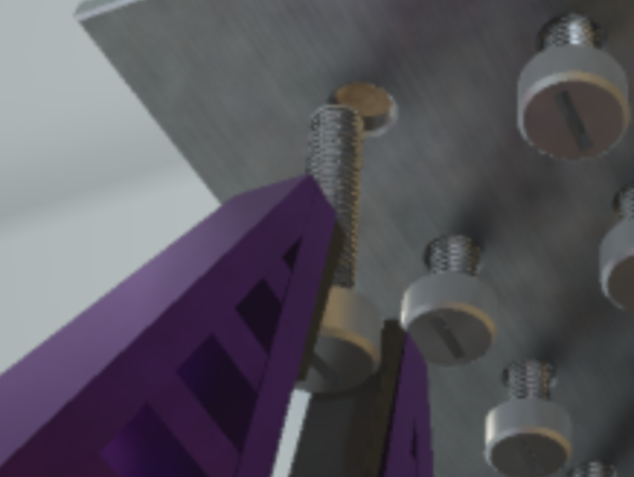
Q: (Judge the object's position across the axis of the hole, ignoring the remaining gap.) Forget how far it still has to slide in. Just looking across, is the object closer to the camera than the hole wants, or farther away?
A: farther away
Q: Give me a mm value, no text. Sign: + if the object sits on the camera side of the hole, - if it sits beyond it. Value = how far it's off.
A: -1
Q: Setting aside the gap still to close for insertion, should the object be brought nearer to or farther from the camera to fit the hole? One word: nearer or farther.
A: nearer
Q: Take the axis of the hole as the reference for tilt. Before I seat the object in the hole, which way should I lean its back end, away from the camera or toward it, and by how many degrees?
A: Toward the camera, by 6.8 degrees.
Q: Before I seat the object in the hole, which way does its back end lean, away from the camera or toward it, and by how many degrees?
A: Away from the camera, by 6.8 degrees.
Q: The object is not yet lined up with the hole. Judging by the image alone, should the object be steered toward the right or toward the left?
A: Toward the right
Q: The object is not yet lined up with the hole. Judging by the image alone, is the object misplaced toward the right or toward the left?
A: Toward the left
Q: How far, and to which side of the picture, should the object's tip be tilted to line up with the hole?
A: 5.0° to the right
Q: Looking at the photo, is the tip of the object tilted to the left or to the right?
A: To the left.
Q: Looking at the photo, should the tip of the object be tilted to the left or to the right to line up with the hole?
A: To the right.
